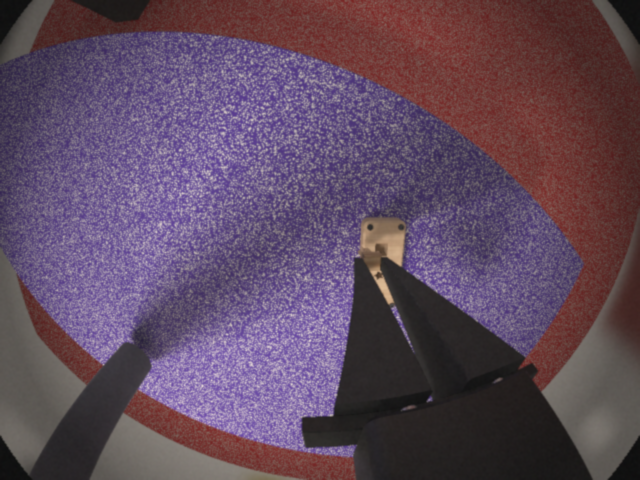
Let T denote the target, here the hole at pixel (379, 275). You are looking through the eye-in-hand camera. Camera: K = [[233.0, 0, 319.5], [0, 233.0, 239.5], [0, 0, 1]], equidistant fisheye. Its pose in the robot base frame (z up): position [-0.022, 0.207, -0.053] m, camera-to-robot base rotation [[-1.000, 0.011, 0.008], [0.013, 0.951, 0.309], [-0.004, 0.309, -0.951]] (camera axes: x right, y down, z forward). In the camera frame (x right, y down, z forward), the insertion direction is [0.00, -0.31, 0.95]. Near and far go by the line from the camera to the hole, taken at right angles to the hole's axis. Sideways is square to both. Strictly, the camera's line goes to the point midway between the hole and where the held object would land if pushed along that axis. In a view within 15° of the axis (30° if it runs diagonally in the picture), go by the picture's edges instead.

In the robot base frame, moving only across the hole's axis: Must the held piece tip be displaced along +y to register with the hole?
yes
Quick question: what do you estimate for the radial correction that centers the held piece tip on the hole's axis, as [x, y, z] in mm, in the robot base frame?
[-19.3, 29.3, 0.0]
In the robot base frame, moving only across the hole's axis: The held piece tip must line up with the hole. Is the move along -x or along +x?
-x
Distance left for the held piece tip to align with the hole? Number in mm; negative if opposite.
-3.4
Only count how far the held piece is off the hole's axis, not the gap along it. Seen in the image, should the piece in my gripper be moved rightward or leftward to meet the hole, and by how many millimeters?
Rightward, 3.4 mm
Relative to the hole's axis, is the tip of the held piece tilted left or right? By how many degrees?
5° left
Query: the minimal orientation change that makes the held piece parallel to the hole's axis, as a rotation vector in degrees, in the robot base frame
[-2, 5, 0]
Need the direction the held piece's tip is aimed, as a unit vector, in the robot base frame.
[0.09, 0.03, -1.00]
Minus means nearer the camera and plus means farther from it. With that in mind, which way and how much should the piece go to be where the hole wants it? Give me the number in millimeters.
+34.9 mm
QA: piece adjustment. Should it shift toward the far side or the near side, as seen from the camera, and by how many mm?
Far side, 34.9 mm
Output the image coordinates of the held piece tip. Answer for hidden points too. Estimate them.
[362, 251]
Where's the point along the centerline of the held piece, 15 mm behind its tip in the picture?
[367, 257]
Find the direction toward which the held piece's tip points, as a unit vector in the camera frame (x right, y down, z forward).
[-0.08, -0.28, 0.96]
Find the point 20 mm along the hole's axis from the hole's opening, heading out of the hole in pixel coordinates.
[384, 285]
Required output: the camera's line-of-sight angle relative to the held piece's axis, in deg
24
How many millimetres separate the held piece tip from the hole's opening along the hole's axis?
11.7 mm
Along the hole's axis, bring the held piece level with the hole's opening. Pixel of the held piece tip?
[360, 246]
